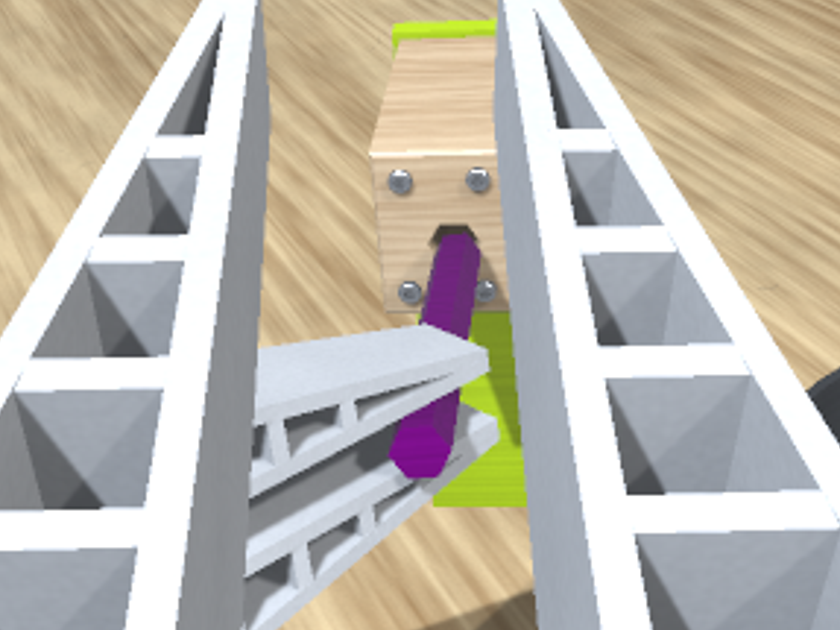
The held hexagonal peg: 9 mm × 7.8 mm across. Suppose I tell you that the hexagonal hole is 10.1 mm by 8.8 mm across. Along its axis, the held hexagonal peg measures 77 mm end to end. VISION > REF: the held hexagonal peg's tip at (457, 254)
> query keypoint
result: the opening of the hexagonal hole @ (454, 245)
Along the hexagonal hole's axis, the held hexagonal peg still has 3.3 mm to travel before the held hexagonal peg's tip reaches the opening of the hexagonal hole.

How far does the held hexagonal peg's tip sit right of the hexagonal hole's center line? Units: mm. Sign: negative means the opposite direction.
+0.8
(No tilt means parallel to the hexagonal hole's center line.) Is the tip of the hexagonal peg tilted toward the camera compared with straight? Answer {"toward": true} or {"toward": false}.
{"toward": false}
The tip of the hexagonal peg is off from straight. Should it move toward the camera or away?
toward
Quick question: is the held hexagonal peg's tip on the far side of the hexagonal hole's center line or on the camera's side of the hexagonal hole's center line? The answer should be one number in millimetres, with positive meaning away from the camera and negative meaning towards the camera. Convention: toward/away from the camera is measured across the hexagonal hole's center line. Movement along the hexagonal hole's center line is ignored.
-0.2
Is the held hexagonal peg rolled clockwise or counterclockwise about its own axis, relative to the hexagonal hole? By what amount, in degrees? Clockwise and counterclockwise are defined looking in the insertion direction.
5° counterclockwise
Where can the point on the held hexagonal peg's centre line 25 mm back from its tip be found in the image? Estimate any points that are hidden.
(447, 305)
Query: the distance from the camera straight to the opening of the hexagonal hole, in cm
28.5 cm
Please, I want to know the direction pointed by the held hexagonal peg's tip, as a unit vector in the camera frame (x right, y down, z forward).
[0.08, -0.30, 0.95]
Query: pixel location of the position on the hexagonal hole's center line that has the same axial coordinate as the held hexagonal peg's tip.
(453, 254)
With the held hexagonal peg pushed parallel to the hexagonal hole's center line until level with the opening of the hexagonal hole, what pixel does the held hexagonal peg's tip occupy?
(458, 245)
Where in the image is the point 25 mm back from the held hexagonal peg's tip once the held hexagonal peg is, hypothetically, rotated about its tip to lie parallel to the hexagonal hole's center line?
(447, 327)
